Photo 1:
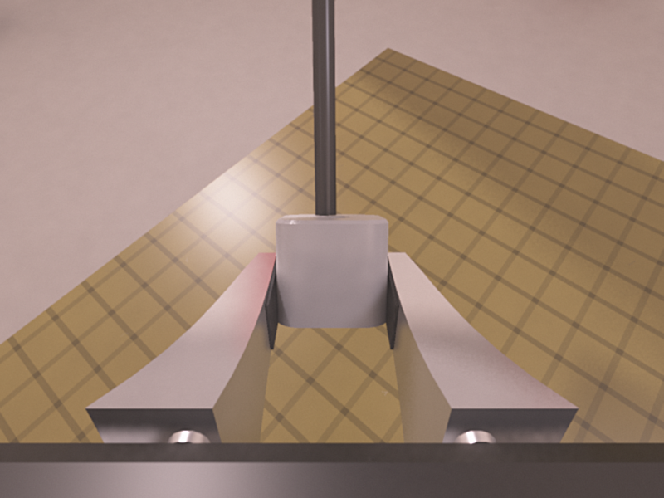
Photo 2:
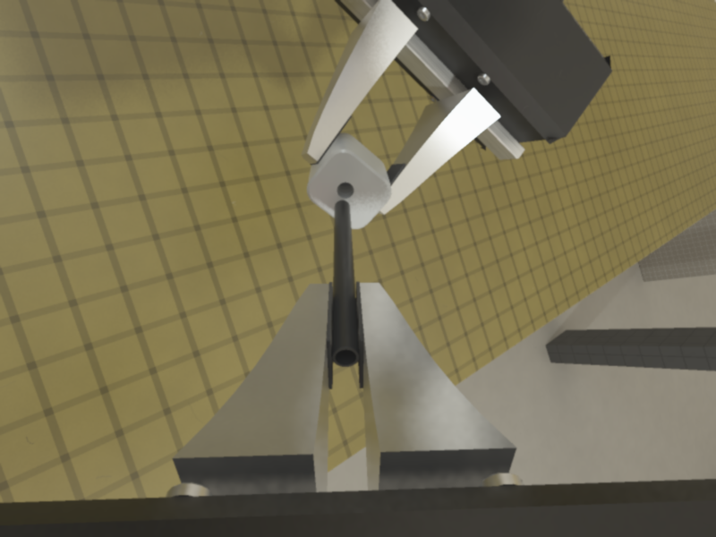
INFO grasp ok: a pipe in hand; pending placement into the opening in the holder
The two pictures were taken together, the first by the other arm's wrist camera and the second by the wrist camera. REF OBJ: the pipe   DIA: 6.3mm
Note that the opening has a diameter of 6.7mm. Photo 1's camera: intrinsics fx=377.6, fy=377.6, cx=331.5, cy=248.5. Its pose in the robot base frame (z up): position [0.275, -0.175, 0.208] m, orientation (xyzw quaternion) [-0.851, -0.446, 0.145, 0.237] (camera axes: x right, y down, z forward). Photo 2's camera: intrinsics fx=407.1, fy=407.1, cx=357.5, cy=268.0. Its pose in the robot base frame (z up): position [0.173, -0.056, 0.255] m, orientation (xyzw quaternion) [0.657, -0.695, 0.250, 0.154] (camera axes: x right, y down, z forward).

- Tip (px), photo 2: [342, 207]

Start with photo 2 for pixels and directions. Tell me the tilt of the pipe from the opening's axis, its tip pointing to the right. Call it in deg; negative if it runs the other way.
0
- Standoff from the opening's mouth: 0 mm

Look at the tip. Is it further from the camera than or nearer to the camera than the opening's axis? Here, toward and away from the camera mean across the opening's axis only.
Further

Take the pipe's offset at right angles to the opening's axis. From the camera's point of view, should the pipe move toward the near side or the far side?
Toward the near side.
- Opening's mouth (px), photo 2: [345, 190]
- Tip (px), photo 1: [325, 215]
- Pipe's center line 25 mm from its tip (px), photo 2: [342, 236]
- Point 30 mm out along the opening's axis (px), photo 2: [346, 223]
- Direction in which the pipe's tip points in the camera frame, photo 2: [-0.04, -0.53, 0.85]
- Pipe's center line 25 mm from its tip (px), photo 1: [324, 126]
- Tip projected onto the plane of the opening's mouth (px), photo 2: [342, 207]
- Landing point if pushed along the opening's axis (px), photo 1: [325, 215]
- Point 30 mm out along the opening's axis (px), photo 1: [338, 104]
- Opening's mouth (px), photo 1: [338, 217]

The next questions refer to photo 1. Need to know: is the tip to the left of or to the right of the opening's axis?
Left

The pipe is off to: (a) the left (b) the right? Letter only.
a

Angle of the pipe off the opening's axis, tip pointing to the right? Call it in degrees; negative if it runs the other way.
1
